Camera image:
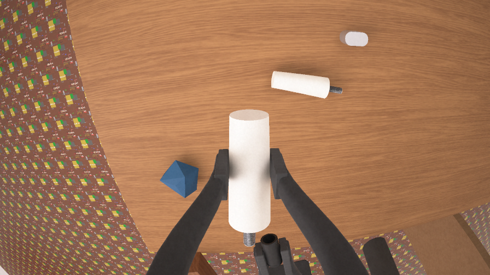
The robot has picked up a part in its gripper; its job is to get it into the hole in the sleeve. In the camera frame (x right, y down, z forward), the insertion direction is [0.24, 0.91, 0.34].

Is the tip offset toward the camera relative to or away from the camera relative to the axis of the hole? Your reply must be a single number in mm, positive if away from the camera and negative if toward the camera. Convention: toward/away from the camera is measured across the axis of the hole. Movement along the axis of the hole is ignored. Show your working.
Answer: Tip at (249, 242), hole at (268, 238)
Gap along the axis ≈ 3.0 mm
Pushed straight in, it lands at (250, 245)
Its miss has a component of 1.5 px toward the camera
Scale that way ≈ 1.0 px/mm
Offset = 1.5 / 1.0 = 1.5 mm
Final answer: -1.5
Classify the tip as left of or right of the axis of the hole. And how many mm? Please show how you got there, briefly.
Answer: Tip at (249, 242), hole at (268, 238)
Gap along the axis ≈ 3.0 mm
Pushed straight in, it lands at (250, 245)
Its miss has a component of 19.6 px left
Scale that way ≈ 1.5 px/mm
Offset = 19.6 / 1.5 = 13.1 mm
Final answer: left, 13.1 mm
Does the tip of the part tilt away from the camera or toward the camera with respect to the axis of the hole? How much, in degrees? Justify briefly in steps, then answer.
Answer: If it were straight, the part would be seen about 47° from end-on
It's seen about 44° from end-on
Its rear end leans 47 - 44 = 3° toward the camera, so its tip points away from the camera
Final answer: away, 3°
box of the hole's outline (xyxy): [262, 234, 275, 243]
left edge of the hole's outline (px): (262, 240)
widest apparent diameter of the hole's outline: 13 px
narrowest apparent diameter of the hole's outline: 8 px
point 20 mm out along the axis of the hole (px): (263, 216)
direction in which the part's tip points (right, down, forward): [0.02, 0.93, 0.37]
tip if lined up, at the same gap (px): (268, 235)
